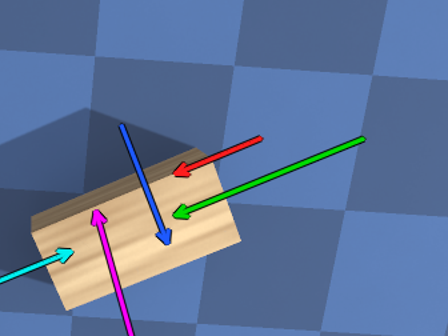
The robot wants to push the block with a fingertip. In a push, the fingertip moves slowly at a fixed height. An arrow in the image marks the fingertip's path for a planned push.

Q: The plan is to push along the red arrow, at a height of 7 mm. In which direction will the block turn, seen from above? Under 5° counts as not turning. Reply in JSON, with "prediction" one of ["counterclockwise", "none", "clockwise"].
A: {"prediction": "counterclockwise"}
